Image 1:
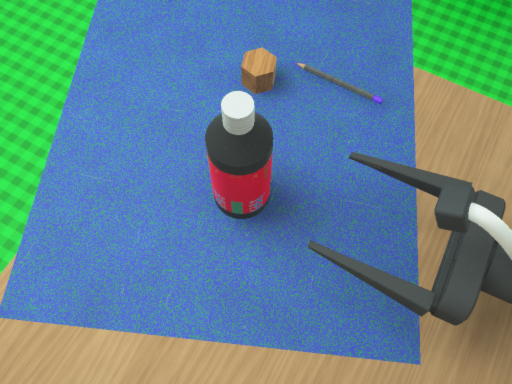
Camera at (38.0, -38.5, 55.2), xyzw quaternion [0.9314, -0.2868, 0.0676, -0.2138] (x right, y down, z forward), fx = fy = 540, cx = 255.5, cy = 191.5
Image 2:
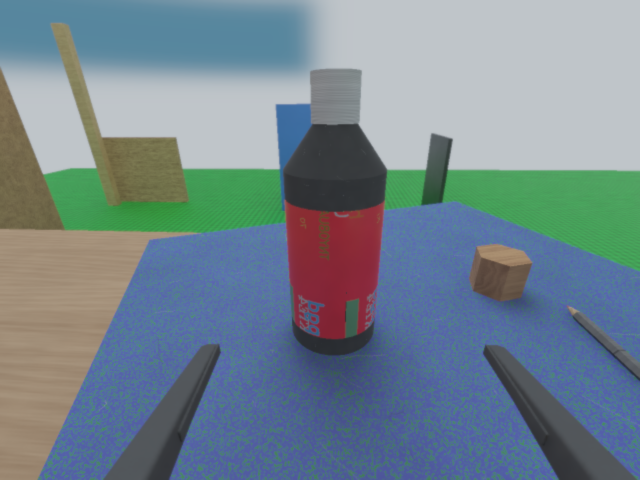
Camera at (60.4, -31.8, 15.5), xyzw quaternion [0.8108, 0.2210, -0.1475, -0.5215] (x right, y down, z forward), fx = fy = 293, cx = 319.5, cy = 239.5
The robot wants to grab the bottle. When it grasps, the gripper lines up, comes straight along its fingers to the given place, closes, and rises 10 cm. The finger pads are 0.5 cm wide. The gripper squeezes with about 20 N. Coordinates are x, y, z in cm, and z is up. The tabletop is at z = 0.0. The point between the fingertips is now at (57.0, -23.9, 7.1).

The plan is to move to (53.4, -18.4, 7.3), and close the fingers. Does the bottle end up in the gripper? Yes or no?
No

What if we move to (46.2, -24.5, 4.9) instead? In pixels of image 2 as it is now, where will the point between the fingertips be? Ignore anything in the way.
(172, 313)

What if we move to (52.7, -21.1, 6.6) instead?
(299, 291)

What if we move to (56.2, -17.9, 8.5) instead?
(385, 249)
